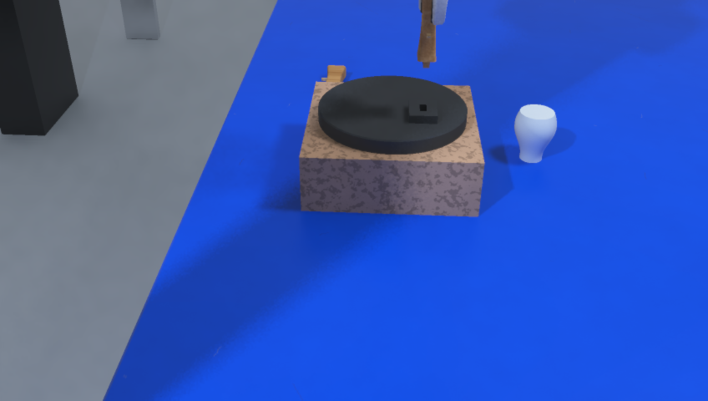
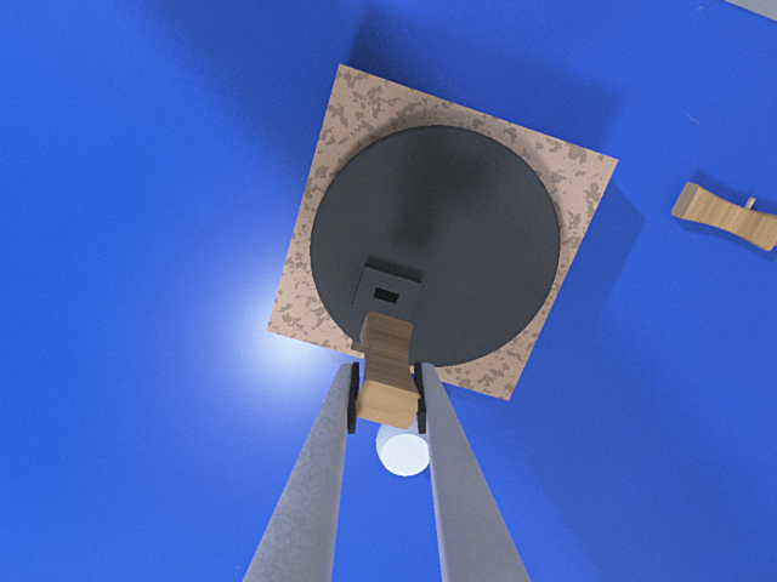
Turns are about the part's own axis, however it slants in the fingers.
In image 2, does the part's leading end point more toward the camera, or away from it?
away

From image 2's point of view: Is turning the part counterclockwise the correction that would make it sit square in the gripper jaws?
yes
